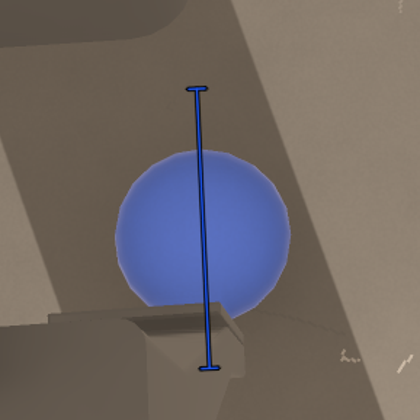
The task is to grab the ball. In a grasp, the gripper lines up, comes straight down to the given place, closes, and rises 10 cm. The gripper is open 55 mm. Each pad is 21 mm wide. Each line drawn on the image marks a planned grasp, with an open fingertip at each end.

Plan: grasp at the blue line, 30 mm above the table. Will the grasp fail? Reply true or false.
true
